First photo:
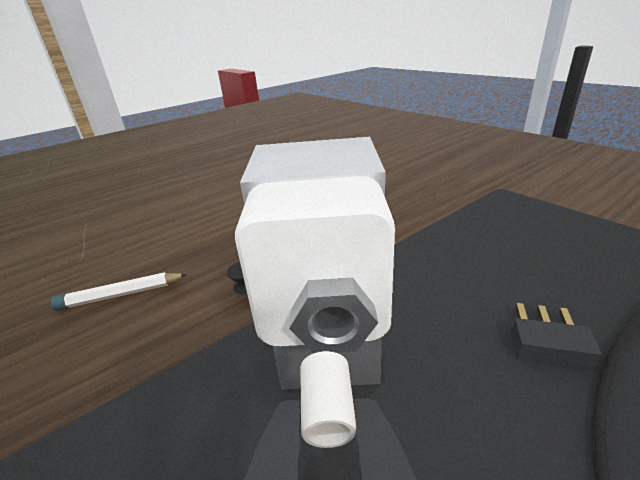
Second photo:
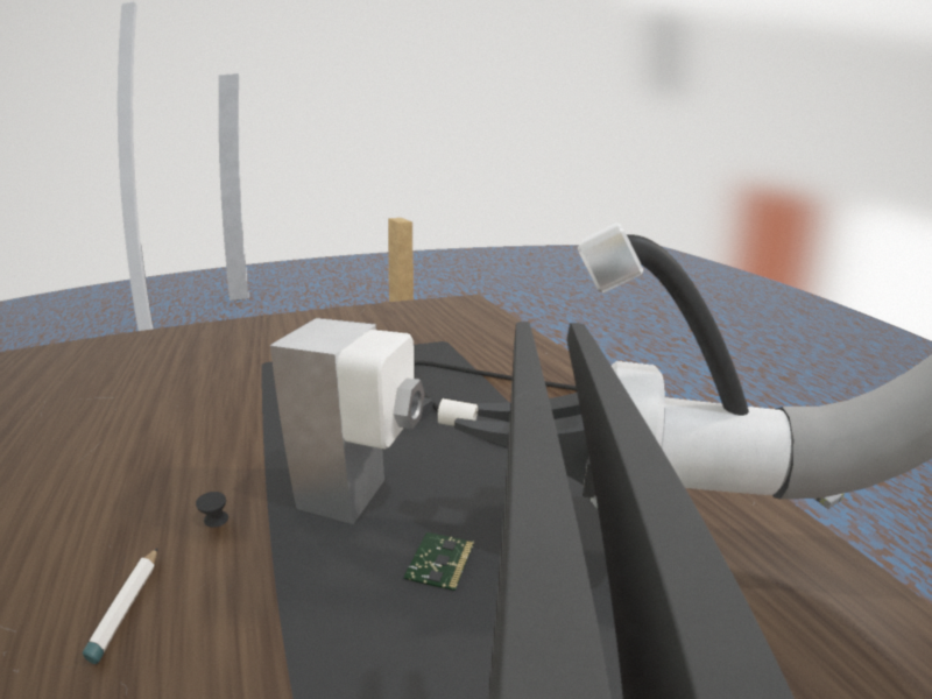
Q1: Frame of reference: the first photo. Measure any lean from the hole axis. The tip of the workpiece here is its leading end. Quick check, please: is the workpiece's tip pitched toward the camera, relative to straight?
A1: Yes

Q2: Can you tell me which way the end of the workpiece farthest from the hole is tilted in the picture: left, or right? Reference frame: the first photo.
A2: Right

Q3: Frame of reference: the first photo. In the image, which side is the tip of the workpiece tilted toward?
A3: Left

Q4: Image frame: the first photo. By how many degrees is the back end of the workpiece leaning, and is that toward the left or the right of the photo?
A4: 2°, toward the right.

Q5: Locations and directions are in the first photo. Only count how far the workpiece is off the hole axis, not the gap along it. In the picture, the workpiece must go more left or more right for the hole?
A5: More right
